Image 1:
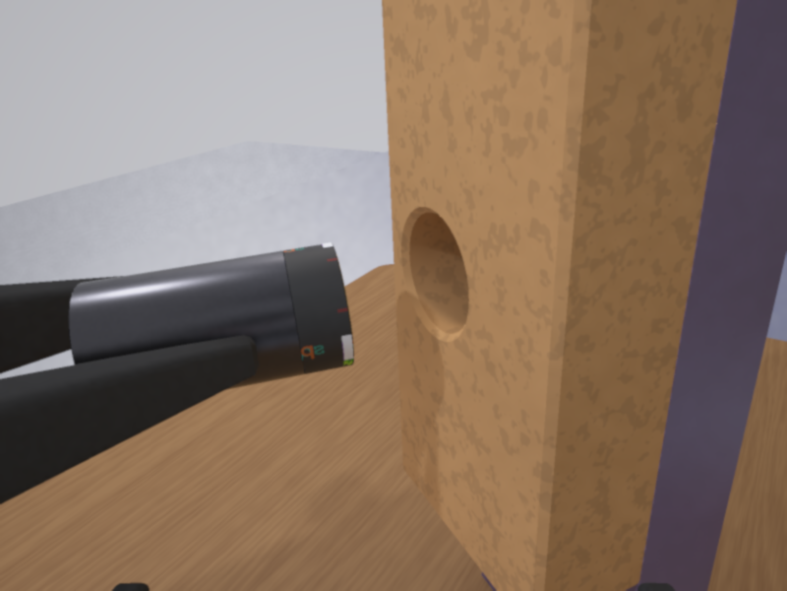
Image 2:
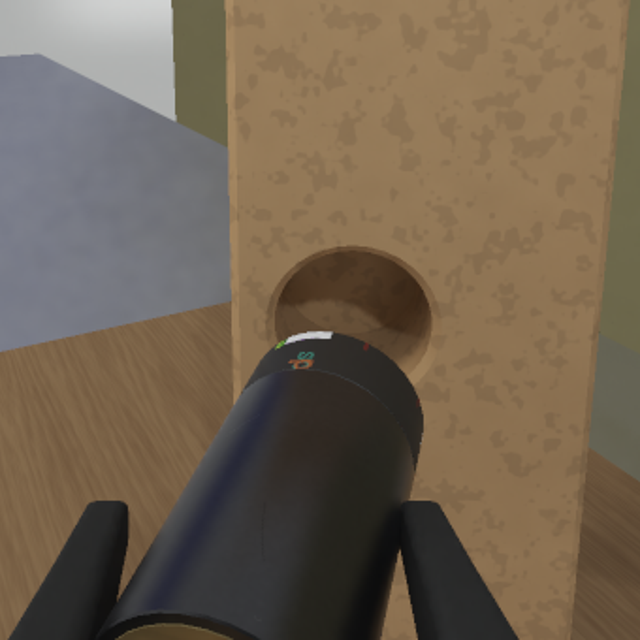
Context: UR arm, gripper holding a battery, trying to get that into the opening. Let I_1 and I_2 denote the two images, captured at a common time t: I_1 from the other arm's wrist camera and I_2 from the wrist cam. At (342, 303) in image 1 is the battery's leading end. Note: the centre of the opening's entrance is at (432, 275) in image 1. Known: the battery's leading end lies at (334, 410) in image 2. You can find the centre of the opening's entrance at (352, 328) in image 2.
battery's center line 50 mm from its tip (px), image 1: (92, 348)
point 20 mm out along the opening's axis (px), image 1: (346, 295)
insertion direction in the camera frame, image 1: [0.90, -0.22, 0.38]
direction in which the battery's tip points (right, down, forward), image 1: [0.97, -0.17, 0.17]
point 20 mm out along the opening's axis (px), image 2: (355, 392)
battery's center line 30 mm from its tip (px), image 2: (274, 565)
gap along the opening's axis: 1.98 cm
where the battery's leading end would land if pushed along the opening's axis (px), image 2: (334, 344)
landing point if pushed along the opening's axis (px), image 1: (425, 283)

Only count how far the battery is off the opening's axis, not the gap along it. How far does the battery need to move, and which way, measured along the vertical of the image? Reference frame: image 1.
1.6 mm toward the top

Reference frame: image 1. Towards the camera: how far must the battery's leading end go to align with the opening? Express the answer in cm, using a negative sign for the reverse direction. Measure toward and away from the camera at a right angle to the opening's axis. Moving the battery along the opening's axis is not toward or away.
0.41

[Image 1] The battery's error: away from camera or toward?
Away from the camera.

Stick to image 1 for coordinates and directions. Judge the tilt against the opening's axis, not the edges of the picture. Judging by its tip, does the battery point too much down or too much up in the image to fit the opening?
down

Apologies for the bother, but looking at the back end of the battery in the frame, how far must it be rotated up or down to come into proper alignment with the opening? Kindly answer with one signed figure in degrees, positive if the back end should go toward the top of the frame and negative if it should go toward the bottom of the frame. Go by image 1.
-3°

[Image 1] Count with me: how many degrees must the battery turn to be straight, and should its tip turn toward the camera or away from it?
13 degrees, away from the camera.

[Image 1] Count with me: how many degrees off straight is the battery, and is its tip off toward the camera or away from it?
13 degrees, toward the camera.

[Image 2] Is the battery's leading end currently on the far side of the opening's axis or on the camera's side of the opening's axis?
far side

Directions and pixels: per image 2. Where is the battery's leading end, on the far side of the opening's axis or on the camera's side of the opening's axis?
far side
